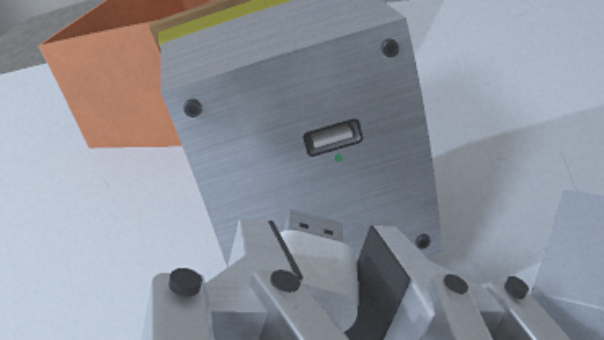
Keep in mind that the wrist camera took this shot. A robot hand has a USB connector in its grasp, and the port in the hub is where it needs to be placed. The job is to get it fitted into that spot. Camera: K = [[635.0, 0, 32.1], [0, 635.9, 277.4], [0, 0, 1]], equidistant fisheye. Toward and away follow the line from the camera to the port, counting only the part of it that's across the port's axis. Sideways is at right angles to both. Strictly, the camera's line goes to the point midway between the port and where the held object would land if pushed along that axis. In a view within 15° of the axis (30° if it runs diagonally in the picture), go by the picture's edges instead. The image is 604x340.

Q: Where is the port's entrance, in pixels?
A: [333, 137]

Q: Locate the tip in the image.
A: [313, 224]

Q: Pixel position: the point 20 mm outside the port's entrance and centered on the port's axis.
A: [354, 179]

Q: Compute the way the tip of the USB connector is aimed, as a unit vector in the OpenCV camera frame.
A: [0.37, -0.57, 0.73]

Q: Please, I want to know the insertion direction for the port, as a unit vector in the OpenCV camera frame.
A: [0.18, -0.60, 0.78]

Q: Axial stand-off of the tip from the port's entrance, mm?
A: 19 mm

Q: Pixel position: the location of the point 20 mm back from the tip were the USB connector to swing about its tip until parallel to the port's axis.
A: [332, 281]

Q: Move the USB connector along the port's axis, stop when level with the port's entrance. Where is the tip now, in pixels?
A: [298, 180]

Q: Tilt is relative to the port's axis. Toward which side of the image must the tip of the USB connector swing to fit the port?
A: Left

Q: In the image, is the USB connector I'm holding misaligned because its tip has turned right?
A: Yes

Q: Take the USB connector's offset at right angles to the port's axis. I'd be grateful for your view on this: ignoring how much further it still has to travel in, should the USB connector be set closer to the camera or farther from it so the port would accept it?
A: closer

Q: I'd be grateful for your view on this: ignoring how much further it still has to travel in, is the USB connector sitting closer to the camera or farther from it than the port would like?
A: farther

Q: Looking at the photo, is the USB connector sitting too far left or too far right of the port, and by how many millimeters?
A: Too far left, 12 mm

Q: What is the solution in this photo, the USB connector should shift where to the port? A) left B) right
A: B

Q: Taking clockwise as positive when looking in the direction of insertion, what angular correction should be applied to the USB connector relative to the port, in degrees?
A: -28°

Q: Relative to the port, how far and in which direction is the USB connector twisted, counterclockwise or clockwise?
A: It's twisted 28° clockwise.

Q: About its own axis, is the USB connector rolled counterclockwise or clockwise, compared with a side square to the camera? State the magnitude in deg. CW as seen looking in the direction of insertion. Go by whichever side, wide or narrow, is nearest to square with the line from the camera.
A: clockwise, 15°

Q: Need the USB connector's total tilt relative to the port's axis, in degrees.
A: 11°

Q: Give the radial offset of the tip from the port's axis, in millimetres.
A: 14 mm
